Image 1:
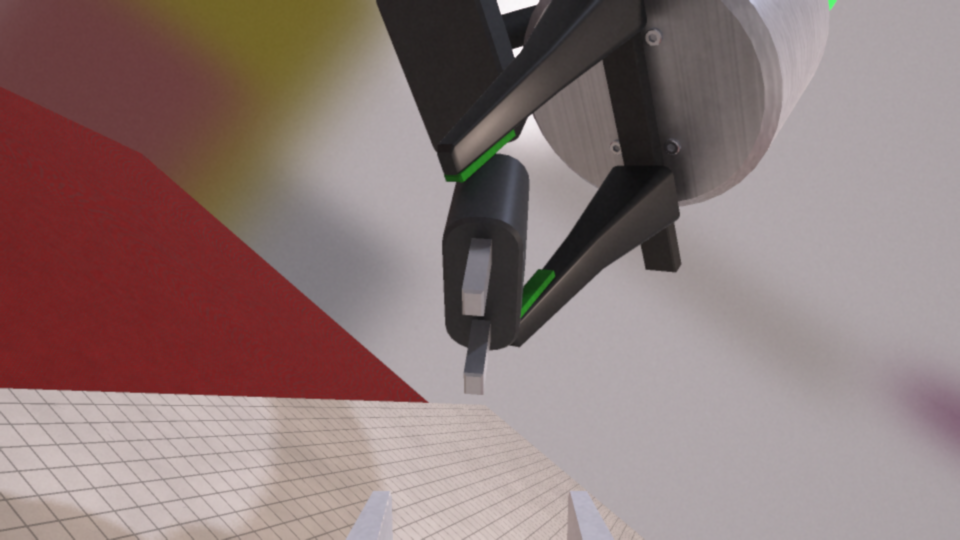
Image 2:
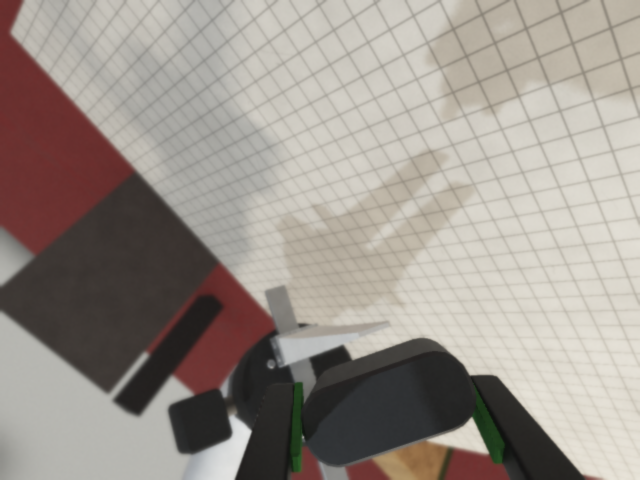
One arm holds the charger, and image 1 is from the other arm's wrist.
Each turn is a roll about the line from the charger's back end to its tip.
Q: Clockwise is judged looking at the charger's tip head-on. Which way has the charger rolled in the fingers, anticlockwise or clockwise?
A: Clockwise

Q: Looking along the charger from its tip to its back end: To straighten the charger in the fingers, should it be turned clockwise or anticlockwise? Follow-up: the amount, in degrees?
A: Anticlockwise, 17 degrees
